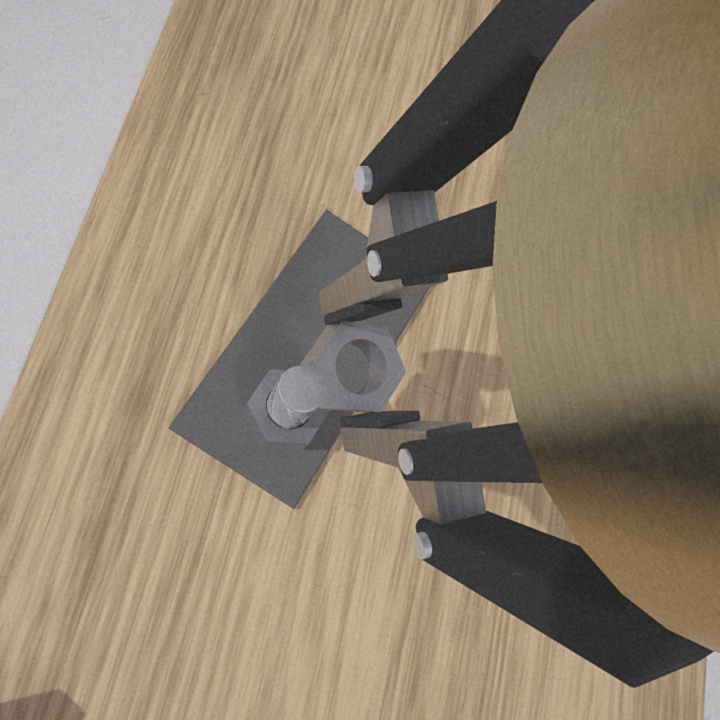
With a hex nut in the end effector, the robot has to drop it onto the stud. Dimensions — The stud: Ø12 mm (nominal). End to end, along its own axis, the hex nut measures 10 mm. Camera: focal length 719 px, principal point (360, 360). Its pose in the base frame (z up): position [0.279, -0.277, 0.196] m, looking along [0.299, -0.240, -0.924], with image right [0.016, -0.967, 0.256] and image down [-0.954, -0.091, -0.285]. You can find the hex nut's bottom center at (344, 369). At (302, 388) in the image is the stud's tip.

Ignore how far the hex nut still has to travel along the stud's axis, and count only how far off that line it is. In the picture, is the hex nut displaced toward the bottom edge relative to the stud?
No

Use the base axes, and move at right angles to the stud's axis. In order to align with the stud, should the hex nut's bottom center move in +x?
No

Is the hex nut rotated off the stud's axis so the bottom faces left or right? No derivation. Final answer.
Left

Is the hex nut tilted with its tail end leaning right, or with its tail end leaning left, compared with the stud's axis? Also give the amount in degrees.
8° right

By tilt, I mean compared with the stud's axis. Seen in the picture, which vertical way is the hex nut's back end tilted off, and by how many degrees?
Down, 12°

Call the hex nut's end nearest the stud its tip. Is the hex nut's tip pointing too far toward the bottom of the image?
No

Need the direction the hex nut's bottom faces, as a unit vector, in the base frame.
[0.20, 0.14, -0.97]

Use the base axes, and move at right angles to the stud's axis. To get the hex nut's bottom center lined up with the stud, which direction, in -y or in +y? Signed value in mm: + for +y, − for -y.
8.8

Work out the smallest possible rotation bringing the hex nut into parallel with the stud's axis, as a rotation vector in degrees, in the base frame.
[-8, 12, 0]

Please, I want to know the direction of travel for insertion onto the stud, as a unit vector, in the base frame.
[0.00, 0.00, -1.00]

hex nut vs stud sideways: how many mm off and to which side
8.9 mm, right

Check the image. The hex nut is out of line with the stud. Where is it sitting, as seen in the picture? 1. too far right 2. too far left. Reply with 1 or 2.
1

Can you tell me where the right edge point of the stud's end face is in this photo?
(326, 389)

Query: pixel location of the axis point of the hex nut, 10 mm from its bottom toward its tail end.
(361, 366)

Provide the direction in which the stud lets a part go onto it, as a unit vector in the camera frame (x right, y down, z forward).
[-0.26, 0.28, 0.92]

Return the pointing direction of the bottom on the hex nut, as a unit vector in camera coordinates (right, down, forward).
[-0.38, 0.07, 0.92]

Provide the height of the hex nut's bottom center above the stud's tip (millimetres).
6.2

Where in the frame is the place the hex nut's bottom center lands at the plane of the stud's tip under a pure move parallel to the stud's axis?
(338, 376)
